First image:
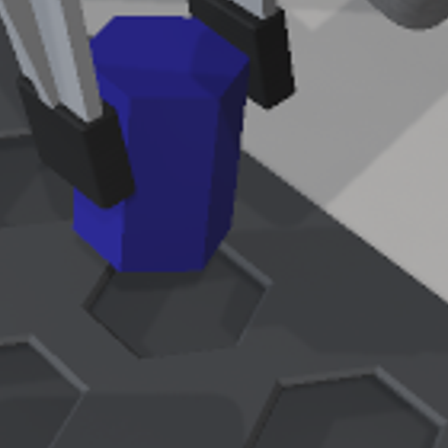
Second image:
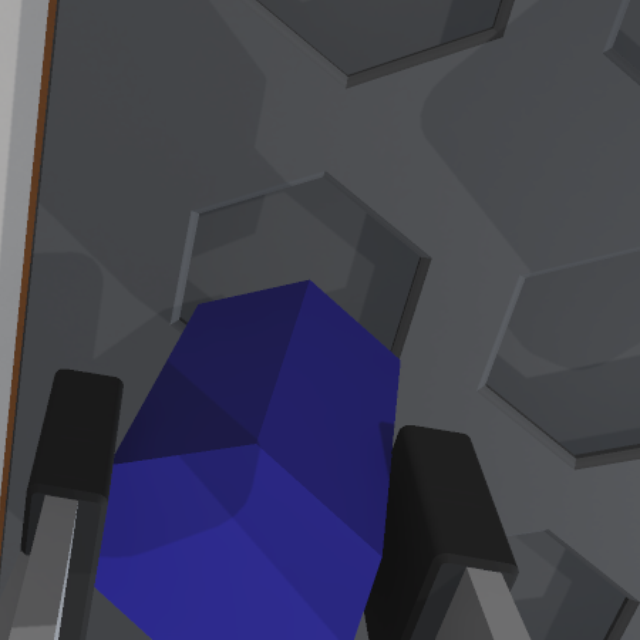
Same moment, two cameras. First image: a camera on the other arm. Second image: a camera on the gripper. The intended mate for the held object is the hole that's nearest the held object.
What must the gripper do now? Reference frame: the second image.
Swing the held object's back end 7° to the right and 4° away from the viewer, pivoting on its leading end. Move the held object 0.5 cm toward the viewer. Then push it straight in.
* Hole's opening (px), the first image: [178, 294]
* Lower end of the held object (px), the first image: [153, 227]
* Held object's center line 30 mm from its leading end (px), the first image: [164, 75]
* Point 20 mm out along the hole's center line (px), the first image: [170, 204]
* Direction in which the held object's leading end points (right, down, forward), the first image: [-0.15, 0.72, 0.67]
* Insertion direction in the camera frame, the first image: [-0.02, 0.69, 0.72]
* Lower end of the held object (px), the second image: [283, 380]
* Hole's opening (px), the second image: [294, 293]
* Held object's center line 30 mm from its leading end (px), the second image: [232, 544]
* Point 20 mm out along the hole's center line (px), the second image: [290, 382]
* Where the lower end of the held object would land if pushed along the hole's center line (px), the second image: [286, 330]
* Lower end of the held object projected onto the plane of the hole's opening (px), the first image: [158, 278]
